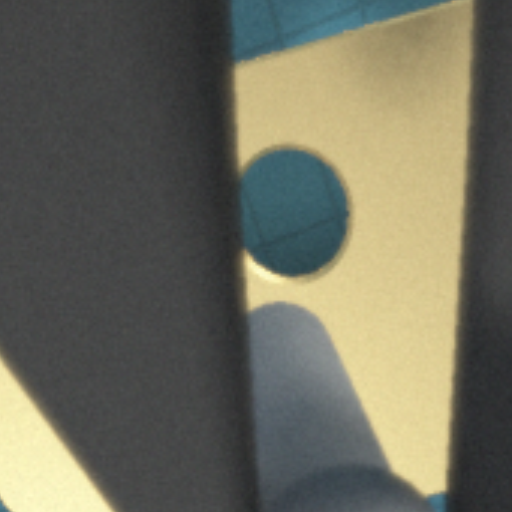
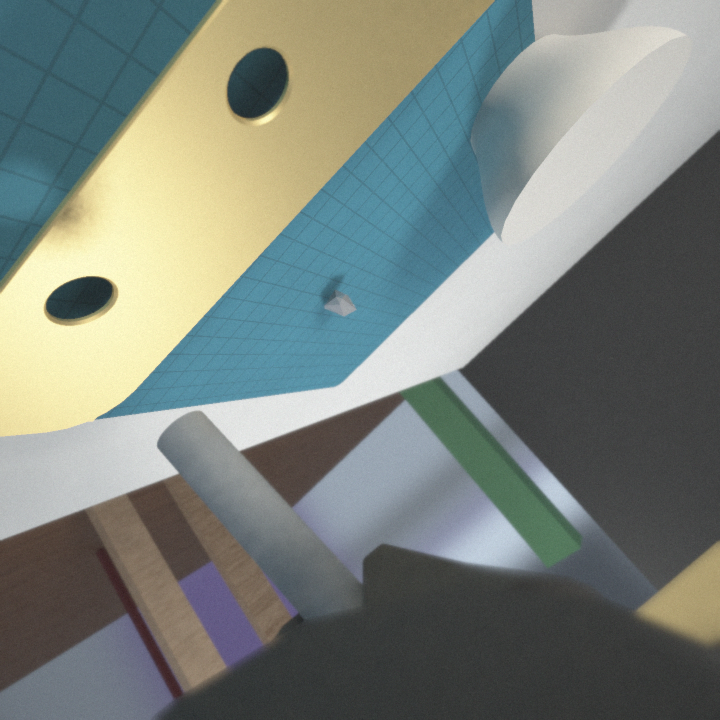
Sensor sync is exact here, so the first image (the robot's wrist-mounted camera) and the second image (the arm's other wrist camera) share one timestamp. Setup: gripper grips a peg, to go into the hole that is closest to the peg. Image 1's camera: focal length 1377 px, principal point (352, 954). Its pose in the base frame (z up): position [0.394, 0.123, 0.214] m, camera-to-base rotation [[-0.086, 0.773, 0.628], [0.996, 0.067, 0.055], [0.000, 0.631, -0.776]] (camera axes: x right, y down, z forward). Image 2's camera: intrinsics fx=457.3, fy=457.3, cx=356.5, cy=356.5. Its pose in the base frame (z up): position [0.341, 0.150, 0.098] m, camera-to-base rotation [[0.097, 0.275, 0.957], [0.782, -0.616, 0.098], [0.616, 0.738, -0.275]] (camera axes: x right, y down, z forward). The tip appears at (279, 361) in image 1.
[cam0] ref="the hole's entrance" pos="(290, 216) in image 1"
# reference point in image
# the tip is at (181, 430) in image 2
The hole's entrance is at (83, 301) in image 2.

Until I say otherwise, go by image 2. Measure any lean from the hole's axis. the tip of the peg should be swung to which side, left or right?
right
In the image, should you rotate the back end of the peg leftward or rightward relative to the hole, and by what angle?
Leftward, 7°
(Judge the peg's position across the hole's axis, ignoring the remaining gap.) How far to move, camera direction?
6.3 mm toward the camera.
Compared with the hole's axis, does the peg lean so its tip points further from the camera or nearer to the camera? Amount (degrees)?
Further, 3°
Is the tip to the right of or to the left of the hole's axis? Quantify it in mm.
Right, 2.6 mm
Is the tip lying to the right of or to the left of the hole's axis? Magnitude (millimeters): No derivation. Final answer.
Right, 2.6 mm
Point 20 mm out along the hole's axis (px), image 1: (284, 253)
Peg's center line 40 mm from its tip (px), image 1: (326, 495)
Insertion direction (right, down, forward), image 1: [0.00, -0.63, 0.78]
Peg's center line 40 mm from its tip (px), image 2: (304, 568)
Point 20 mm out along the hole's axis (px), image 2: (124, 366)
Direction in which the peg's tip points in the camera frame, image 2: [-0.72, -0.64, 0.28]
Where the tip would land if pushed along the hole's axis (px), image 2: (103, 311)
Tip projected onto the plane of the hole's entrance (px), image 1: (291, 275)
